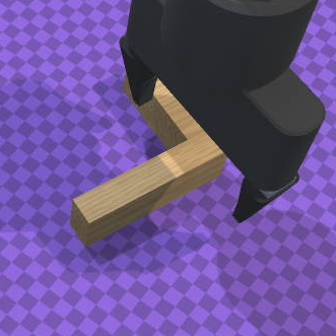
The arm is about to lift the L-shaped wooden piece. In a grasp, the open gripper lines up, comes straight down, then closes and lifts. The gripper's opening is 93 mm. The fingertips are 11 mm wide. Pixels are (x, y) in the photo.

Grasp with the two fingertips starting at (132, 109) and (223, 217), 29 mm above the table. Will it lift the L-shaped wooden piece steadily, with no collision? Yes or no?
Yes
